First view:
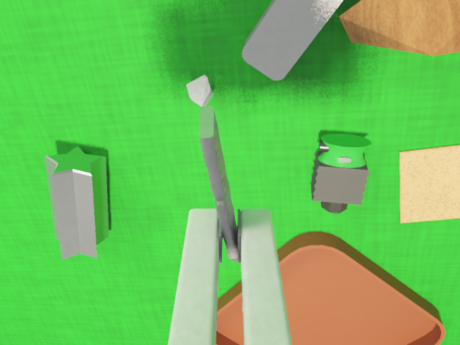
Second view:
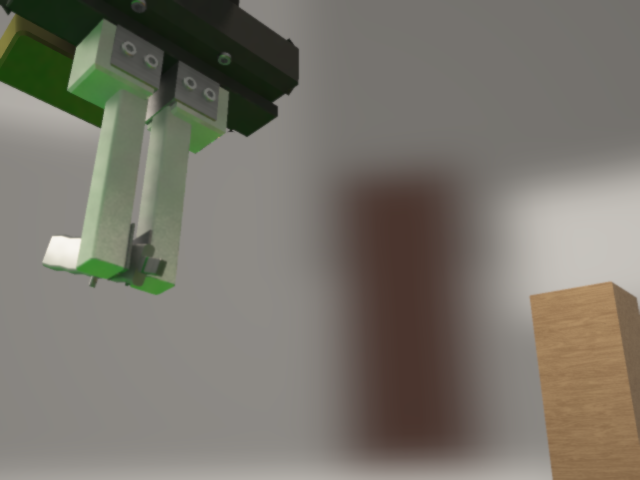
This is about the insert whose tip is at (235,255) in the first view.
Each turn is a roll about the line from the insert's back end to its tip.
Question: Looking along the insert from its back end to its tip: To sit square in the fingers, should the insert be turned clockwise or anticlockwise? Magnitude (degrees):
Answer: 1.3° clockwise

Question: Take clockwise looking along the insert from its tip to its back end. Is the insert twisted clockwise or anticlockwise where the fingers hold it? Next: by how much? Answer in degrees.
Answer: 1.3° clockwise

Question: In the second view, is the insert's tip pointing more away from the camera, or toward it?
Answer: Toward
